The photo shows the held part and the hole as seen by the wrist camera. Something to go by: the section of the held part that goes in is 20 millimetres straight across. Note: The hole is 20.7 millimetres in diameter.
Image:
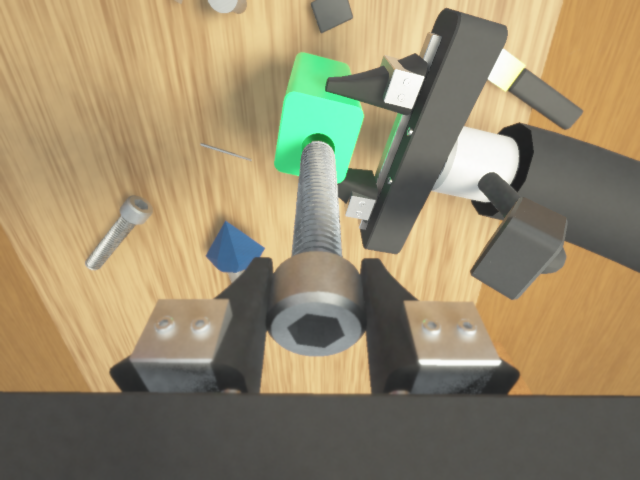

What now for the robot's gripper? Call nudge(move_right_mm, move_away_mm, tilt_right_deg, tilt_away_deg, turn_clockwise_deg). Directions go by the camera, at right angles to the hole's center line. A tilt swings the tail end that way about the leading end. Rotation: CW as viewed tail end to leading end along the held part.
nudge(0.0, 0.0, 0, 0, 0)

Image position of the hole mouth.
x=318, y=149

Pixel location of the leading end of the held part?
x=318, y=156

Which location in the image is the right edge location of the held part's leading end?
x=333, y=156

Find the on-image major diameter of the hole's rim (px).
34 px

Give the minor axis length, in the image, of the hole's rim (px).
32 px

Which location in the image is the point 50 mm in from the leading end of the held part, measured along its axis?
x=317, y=203

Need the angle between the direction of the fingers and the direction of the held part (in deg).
0 deg

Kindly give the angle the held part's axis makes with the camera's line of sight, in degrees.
25 deg

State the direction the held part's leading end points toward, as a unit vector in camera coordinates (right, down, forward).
[0.00, -0.63, 0.78]

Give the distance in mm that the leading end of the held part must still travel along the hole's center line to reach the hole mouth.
10 mm

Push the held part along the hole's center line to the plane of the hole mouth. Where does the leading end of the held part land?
x=318, y=149
